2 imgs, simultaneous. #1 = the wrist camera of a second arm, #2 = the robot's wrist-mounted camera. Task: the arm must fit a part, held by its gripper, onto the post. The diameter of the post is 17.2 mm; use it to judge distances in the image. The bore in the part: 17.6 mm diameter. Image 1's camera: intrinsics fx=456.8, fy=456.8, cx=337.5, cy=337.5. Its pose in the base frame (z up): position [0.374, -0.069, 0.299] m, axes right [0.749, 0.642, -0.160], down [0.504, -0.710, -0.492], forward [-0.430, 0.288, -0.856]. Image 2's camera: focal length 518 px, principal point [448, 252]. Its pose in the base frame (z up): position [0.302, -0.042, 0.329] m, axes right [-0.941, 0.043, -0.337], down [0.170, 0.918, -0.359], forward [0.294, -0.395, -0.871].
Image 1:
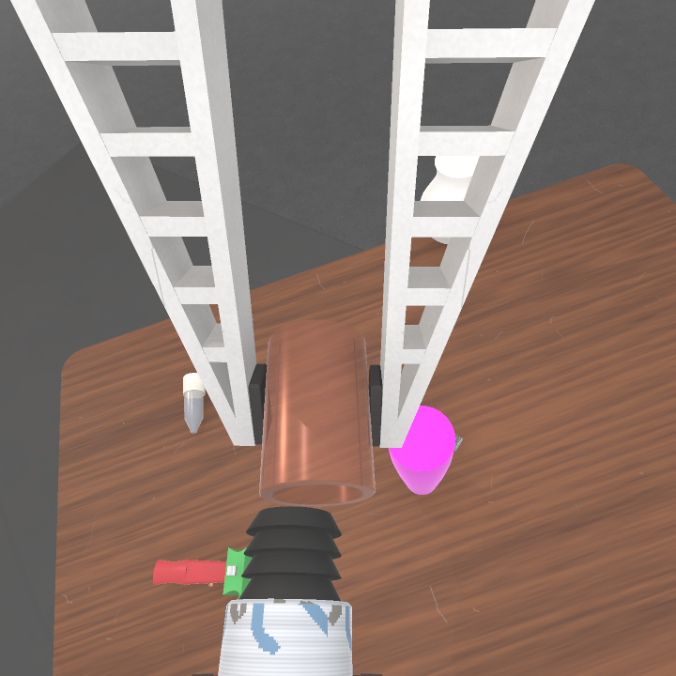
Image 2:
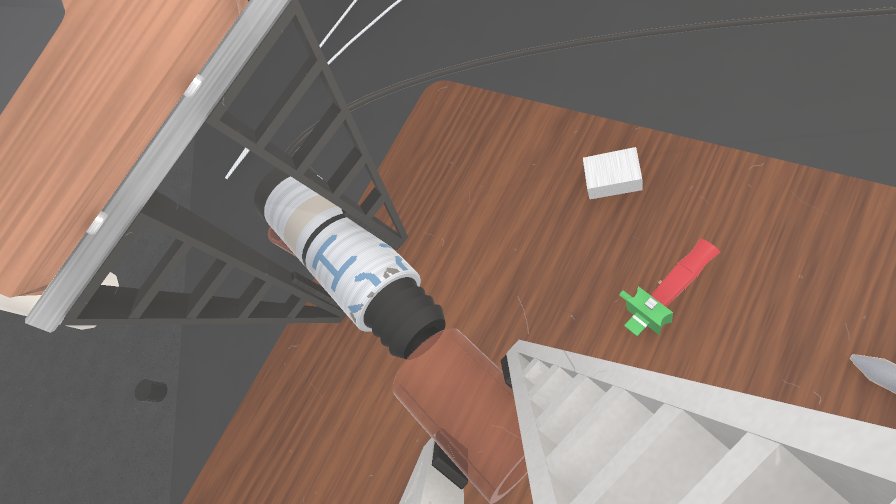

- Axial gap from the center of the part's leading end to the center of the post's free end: 3.8 mm
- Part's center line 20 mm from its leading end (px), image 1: [317, 398]
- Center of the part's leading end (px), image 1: [317, 495]
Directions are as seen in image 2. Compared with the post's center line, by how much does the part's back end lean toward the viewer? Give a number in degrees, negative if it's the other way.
2
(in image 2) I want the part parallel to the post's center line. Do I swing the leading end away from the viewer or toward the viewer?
Toward
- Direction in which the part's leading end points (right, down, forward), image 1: [0.03, 0.86, -0.51]
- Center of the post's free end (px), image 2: [425, 339]
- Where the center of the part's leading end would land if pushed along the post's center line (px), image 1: [317, 516]
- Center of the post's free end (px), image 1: [295, 514]
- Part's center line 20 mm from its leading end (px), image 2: [484, 421]
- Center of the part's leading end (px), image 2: [427, 362]
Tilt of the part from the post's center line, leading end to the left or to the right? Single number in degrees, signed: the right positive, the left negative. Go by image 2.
-2
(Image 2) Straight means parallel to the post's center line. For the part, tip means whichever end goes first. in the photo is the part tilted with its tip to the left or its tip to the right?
left
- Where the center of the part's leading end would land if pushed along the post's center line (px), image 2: [417, 351]
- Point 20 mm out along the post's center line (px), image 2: [480, 399]
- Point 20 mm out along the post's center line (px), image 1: [301, 413]
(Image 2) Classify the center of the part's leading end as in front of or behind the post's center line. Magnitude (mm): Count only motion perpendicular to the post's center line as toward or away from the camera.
2.5 mm behind
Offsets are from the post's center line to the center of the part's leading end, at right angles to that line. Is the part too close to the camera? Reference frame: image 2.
No.
